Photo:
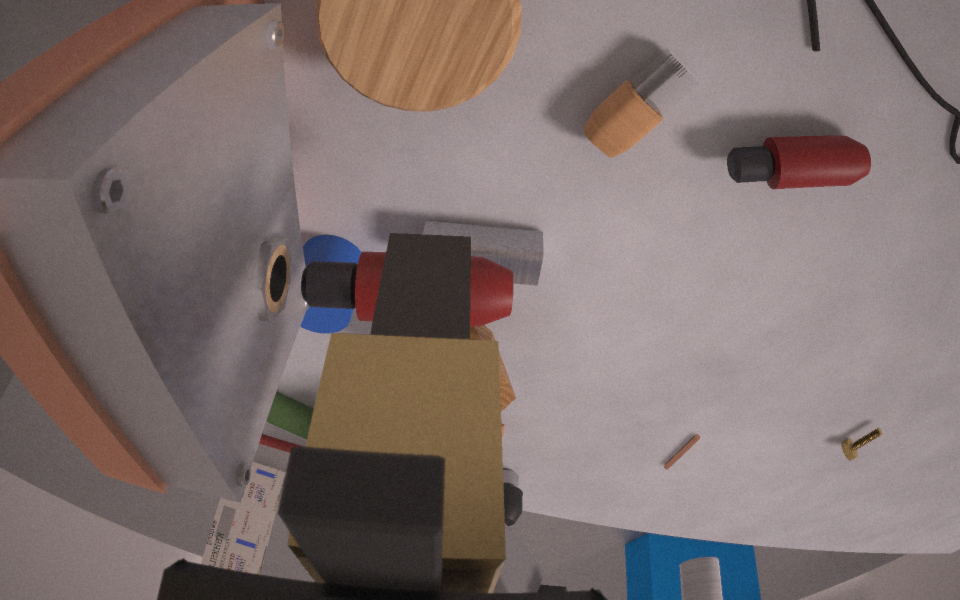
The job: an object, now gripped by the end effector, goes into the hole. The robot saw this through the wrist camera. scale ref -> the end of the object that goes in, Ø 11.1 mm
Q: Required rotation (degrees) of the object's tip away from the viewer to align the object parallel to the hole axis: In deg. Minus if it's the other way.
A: 1

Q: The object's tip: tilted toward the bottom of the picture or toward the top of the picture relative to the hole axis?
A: Down

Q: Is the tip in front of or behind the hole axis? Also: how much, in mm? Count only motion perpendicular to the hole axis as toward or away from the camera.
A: 2.3 mm behind

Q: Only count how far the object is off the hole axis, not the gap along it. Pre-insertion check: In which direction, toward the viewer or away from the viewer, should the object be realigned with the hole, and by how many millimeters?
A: Toward the viewer, 2.3 mm

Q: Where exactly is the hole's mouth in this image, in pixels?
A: (278, 278)

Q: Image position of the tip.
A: (305, 283)

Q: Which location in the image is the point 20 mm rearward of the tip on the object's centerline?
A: (386, 287)

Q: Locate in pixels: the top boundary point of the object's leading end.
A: (306, 267)

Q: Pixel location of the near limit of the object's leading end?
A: (301, 283)

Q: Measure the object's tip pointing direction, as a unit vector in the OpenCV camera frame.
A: [-1.00, -0.05, -0.05]

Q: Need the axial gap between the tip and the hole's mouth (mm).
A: 6.4

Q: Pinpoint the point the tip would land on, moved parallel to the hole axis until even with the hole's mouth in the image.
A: (281, 280)

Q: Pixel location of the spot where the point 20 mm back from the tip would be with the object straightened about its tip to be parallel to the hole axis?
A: (385, 294)
